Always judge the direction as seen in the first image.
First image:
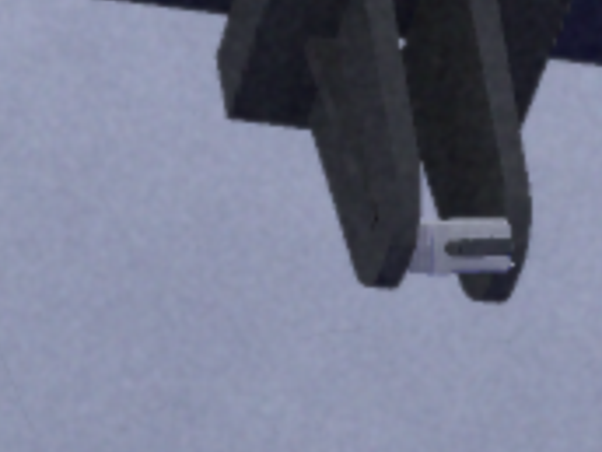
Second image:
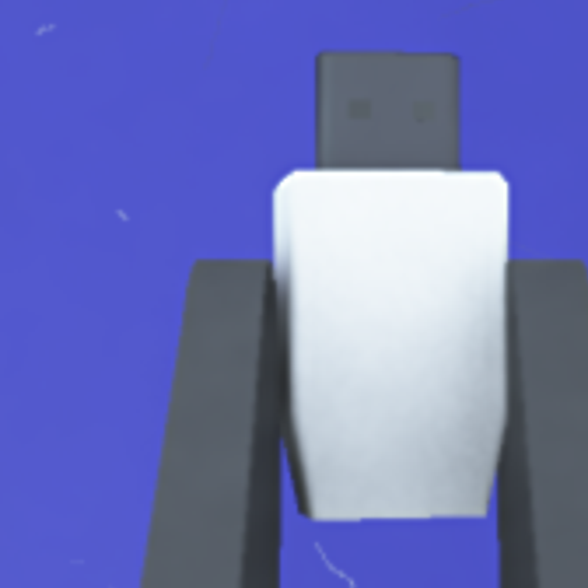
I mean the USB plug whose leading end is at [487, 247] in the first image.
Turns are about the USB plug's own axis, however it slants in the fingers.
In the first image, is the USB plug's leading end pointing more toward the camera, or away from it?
toward
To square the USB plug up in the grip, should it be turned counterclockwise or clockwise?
clockwise
